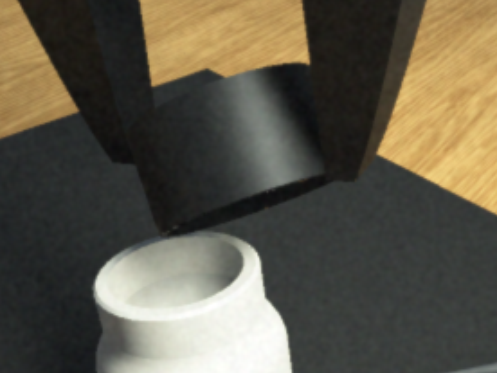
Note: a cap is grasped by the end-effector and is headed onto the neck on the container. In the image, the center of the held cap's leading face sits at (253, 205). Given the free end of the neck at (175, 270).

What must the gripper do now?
Tilt the cap's rear end 9° right and 31° towards the camera, pivoting on its leading end. Shift the cap 0.0239 m left. Then slide it straight on.
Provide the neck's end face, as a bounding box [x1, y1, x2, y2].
[95, 231, 255, 315]
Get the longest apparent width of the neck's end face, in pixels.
162 px
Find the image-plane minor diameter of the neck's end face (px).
79 px
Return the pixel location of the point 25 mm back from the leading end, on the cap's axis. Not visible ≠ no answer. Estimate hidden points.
(223, 117)
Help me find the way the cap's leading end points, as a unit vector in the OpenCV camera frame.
[0.32, 0.95, 0.00]
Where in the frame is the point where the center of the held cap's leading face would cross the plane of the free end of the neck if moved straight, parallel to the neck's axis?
(260, 255)
